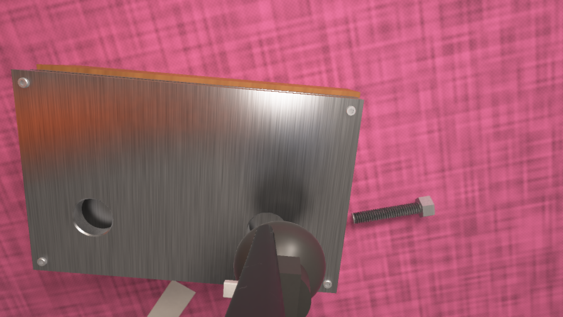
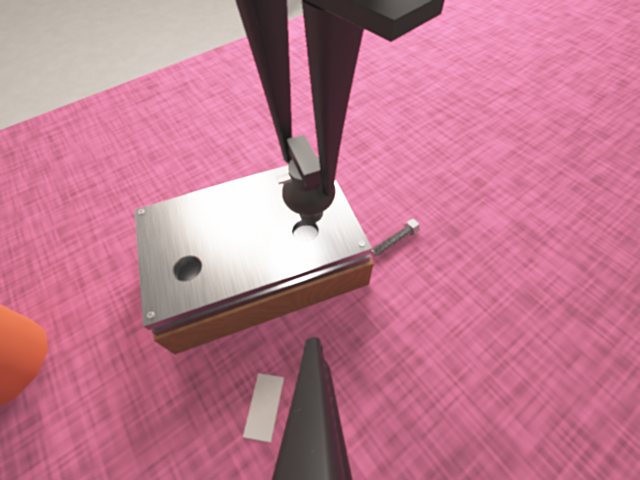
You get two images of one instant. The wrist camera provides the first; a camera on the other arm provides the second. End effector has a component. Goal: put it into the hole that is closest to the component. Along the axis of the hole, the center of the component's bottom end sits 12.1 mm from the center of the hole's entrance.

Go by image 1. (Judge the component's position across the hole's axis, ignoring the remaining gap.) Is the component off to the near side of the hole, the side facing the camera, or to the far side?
near
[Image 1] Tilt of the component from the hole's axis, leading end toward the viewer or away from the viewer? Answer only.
away
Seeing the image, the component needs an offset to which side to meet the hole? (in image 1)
The left
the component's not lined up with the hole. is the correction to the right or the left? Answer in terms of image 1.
to the left
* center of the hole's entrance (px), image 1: (266, 231)
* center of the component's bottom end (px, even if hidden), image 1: (280, 238)
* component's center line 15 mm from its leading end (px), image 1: (280, 254)
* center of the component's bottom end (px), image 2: (311, 214)
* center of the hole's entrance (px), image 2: (305, 230)
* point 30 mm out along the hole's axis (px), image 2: (302, 204)
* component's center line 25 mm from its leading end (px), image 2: (308, 190)
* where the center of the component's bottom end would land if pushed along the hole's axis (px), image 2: (312, 224)
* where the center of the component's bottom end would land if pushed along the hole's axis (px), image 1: (280, 227)
